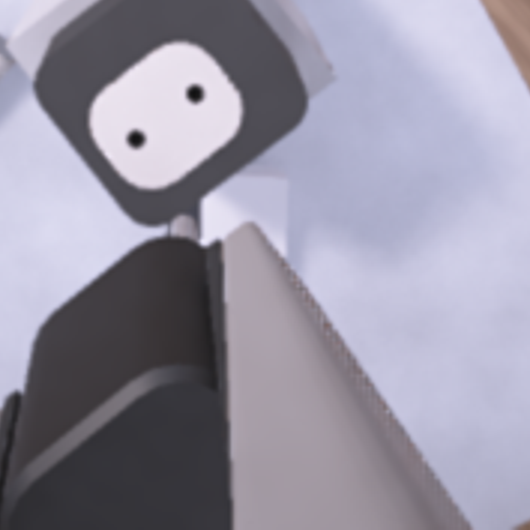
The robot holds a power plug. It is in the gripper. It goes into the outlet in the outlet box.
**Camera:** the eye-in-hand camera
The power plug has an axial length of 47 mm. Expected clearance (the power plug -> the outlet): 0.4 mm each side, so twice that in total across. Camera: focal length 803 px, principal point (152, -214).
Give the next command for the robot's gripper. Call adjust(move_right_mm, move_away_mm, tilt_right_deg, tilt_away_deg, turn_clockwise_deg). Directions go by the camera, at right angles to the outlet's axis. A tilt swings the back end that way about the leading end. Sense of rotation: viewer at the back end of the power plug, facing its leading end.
adjust(3.9, 4.6, -3, 2, 0)

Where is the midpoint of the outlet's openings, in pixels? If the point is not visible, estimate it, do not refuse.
(165, 116)

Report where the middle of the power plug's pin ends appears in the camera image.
(139, 262)

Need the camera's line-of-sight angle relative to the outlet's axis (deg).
24°

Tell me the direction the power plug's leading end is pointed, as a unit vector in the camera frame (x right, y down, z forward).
[-0.02, 0.01, 1.00]

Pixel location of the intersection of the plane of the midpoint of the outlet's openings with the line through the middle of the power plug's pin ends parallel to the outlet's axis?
(151, 97)

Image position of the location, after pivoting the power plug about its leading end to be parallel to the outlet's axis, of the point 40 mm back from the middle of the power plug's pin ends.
(124, 469)
